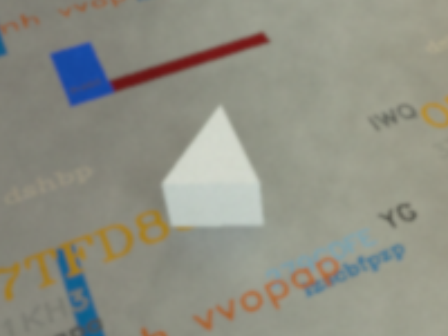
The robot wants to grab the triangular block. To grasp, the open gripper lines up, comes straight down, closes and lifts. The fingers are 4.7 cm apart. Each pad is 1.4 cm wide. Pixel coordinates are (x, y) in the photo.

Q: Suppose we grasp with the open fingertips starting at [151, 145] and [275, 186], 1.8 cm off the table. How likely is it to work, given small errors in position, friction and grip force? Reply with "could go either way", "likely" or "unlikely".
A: likely
